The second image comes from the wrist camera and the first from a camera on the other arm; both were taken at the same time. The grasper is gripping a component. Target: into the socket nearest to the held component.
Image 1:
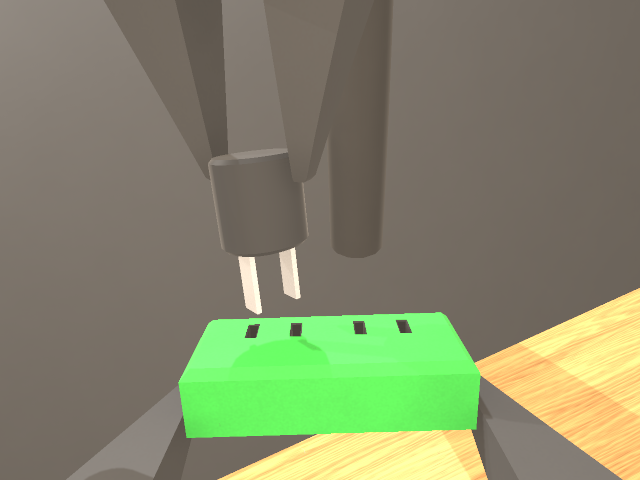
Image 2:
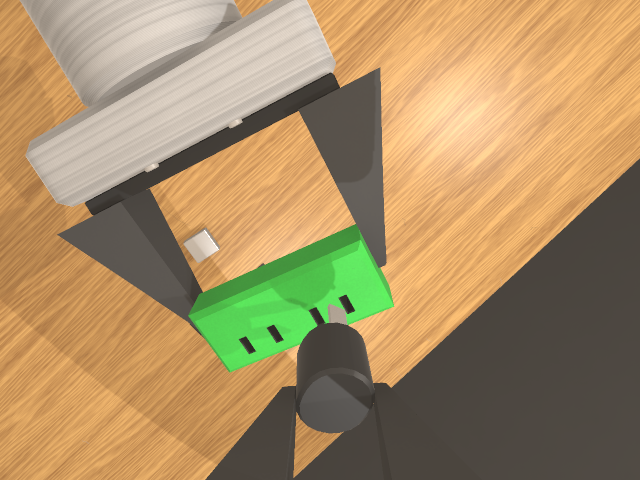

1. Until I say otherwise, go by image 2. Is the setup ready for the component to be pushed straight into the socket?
Not yet. Tilt the component's tail end 3° left, pivoting on its tip. Roll it 38° clockwise, as seen from its tail end. Move the component 1.3 mm right and 1.2 mm farther from the camera. Then slide it straight in.
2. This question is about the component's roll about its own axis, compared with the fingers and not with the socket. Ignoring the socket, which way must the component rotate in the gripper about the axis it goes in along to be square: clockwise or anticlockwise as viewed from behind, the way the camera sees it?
anticlockwise
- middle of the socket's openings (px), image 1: [274, 330]
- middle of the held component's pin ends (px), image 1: [273, 303]
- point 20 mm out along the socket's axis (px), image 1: [269, 265]
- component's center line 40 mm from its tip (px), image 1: [254, 160]
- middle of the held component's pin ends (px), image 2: [328, 321]
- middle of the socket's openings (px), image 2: [331, 310]
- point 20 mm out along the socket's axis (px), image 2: [332, 342]
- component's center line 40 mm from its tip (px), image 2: [335, 399]
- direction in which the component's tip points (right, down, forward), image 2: [-0.03, -0.38, 0.92]
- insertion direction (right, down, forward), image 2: [0.02, -0.41, 0.91]
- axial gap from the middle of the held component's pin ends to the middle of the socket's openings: 9.2 mm
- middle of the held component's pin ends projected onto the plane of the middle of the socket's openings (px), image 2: [328, 307]
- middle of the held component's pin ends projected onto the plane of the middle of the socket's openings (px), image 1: [275, 332]
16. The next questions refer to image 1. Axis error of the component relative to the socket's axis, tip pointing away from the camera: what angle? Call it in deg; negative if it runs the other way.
0
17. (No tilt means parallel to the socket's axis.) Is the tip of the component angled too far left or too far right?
Too far right
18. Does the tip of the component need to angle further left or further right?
Further left
